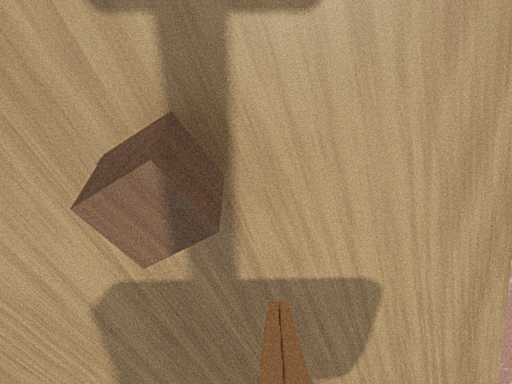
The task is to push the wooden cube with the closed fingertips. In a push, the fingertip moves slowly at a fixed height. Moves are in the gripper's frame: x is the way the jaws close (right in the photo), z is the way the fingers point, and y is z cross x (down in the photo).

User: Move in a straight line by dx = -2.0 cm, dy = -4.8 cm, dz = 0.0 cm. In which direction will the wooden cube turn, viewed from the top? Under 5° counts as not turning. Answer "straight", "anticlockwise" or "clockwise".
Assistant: anticlockwise
